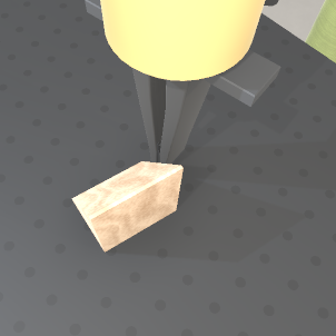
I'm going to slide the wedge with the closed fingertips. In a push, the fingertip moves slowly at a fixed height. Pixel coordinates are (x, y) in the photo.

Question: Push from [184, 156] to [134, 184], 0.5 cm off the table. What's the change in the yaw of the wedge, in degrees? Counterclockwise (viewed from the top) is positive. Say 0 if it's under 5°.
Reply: 23
